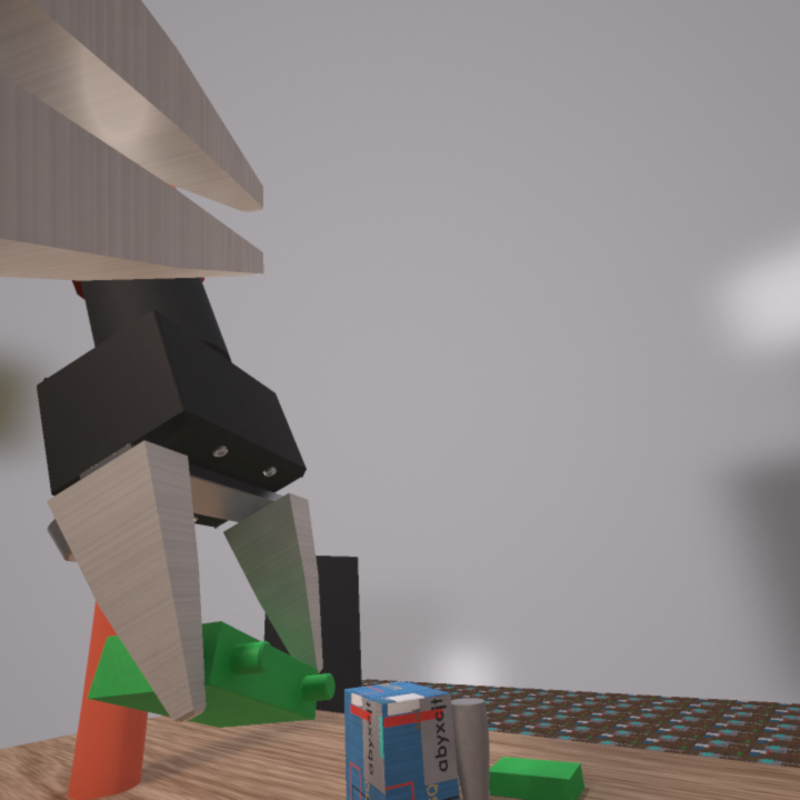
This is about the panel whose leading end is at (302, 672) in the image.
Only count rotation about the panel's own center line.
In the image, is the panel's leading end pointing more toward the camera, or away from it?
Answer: toward

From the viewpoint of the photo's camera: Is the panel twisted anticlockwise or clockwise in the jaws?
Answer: clockwise

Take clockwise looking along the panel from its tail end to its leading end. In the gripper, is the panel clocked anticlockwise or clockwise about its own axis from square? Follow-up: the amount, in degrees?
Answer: 17.8 degrees anticlockwise

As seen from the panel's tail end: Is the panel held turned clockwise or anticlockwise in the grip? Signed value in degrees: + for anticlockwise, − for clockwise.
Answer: +17.8

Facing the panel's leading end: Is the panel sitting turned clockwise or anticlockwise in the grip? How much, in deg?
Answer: 17.8 degrees clockwise
